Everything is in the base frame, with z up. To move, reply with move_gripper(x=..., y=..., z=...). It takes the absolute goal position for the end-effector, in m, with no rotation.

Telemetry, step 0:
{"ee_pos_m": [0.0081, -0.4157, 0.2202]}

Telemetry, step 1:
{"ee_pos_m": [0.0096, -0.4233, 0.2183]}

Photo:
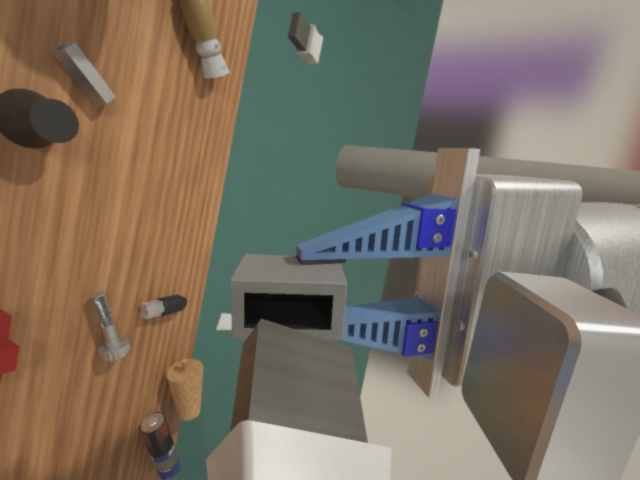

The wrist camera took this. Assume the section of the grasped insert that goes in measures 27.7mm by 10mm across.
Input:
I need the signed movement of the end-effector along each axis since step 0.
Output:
[0.0015, -0.0076, -0.0019]

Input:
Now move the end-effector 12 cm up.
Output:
move_gripper(x=0.0096, y=-0.4233, z=0.3383)
